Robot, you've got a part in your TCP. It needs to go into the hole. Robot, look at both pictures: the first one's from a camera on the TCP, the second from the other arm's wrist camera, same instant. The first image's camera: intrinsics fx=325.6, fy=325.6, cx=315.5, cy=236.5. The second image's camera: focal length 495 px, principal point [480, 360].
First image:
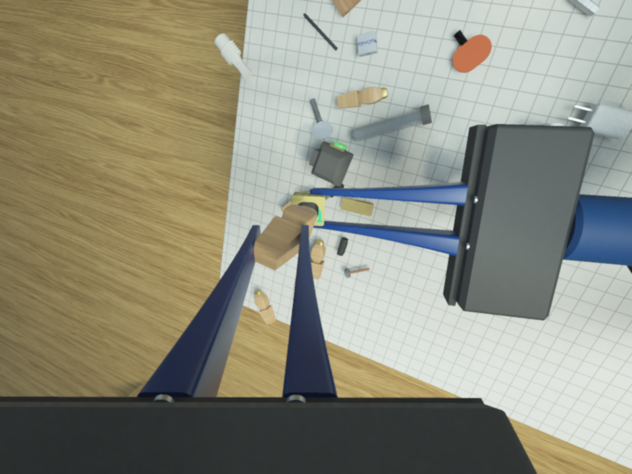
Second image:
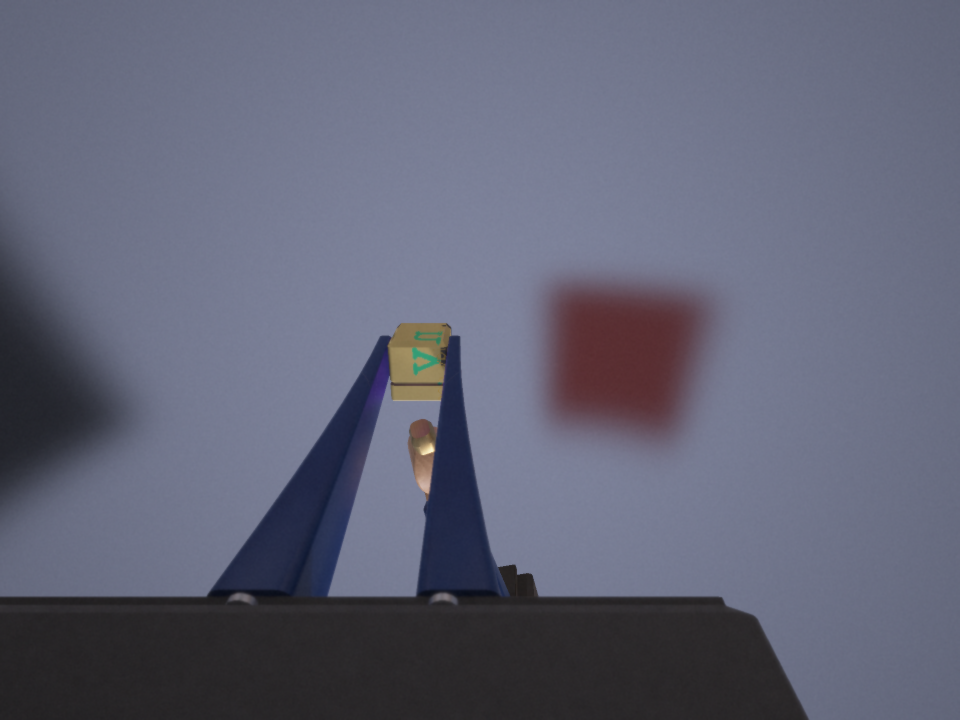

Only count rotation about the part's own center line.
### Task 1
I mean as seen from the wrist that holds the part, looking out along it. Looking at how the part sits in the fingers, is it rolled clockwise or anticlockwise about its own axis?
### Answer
Clockwise

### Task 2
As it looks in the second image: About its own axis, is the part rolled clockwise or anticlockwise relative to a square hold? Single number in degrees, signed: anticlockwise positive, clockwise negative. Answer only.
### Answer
16

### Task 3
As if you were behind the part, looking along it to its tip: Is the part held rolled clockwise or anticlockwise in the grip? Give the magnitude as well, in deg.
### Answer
16° clockwise

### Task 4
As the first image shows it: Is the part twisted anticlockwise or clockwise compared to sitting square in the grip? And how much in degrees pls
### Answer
16° clockwise
